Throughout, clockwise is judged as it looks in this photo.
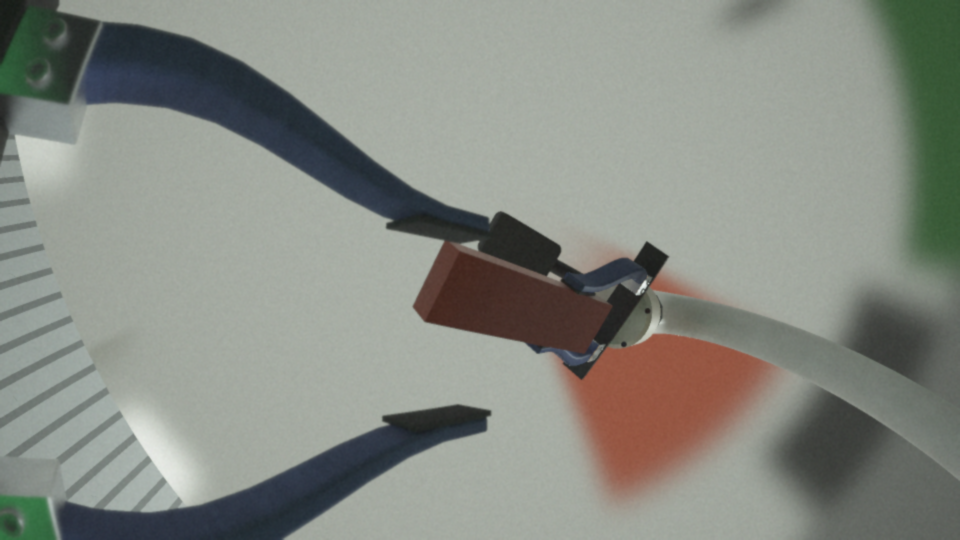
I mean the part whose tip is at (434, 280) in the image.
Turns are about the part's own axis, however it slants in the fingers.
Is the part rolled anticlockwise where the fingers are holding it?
yes
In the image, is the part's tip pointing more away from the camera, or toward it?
toward
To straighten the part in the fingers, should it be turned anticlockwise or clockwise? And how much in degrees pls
clockwise, 5.6°
